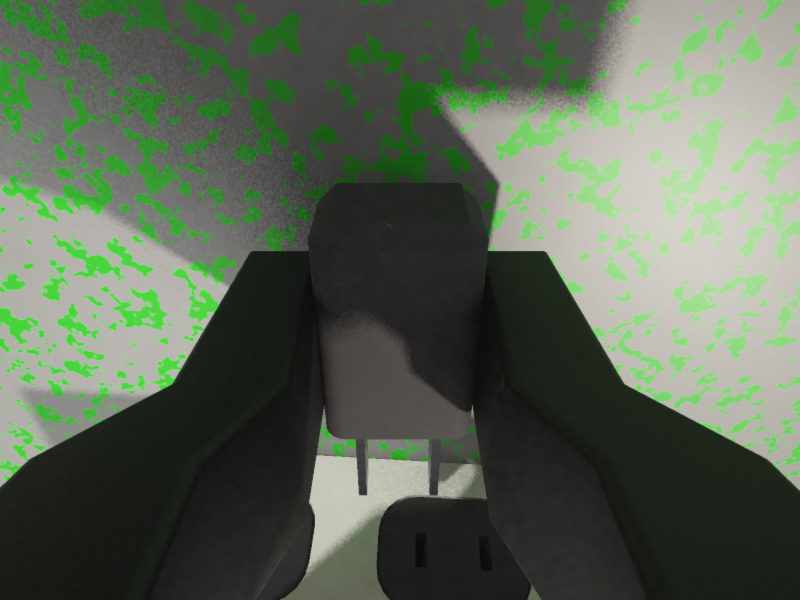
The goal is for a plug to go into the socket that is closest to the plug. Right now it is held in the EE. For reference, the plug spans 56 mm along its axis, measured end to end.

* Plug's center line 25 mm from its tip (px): (398, 381)

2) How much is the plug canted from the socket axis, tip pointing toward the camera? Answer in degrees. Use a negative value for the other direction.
4.1

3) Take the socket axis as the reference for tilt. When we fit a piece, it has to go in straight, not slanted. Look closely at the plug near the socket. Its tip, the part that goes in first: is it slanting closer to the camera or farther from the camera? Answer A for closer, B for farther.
A

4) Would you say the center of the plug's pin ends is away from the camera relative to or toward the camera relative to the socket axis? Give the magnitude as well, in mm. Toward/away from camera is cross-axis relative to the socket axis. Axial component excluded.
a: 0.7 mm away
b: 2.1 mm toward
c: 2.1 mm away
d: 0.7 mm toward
c

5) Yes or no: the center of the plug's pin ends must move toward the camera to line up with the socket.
Yes

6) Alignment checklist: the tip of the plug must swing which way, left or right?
left
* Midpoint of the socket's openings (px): (453, 551)
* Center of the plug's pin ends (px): (398, 482)
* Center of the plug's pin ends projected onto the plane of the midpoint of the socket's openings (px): (393, 528)
